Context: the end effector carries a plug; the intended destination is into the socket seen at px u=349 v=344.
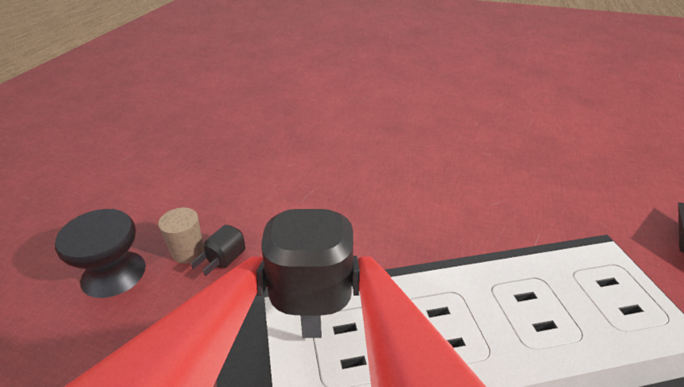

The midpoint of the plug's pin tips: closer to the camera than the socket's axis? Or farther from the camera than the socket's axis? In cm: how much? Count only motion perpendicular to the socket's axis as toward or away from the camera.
0.72 cm farther

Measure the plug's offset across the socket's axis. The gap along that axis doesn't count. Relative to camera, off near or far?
Far

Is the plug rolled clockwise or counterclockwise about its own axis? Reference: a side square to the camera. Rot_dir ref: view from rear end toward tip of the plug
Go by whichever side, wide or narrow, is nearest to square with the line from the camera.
clockwise

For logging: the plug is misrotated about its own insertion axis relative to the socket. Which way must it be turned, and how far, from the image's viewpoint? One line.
counterclockwise 12 degrees

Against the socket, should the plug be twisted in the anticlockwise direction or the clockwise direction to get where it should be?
anticlockwise

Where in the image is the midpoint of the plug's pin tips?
(312, 320)

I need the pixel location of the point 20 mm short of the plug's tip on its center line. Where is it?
(310, 281)

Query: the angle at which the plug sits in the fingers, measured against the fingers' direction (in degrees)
59

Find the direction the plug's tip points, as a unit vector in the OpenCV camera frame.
[0.00, 0.79, 0.62]

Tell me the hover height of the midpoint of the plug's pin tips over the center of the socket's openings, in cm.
0.38

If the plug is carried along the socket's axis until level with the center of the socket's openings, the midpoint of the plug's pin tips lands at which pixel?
(313, 327)

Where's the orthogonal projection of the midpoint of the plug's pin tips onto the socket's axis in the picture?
(349, 338)

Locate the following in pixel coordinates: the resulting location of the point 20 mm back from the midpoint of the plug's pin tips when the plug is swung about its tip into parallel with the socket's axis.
(310, 281)

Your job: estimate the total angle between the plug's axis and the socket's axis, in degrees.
0
